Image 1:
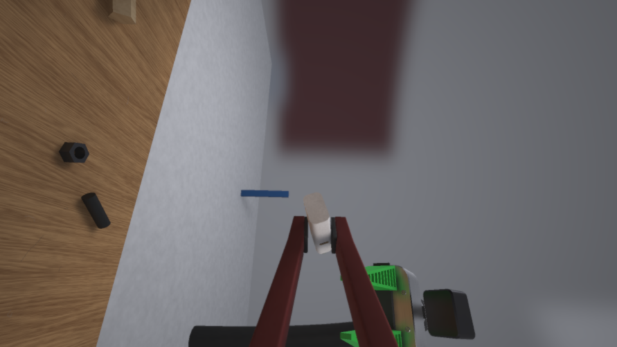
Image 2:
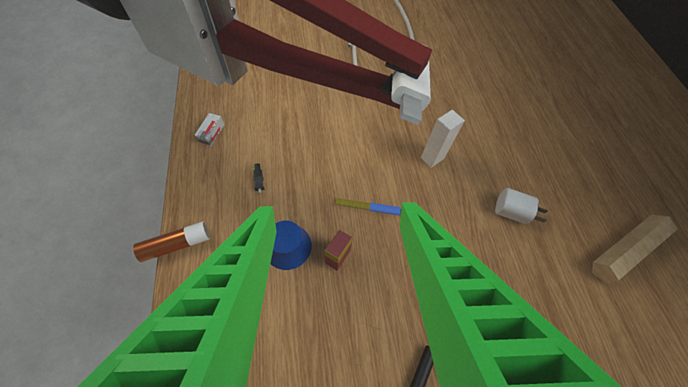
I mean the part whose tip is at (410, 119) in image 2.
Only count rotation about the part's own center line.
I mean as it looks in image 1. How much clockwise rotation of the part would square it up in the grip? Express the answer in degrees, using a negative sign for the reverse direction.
+17
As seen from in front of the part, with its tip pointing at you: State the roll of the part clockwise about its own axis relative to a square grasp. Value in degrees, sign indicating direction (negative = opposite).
+17
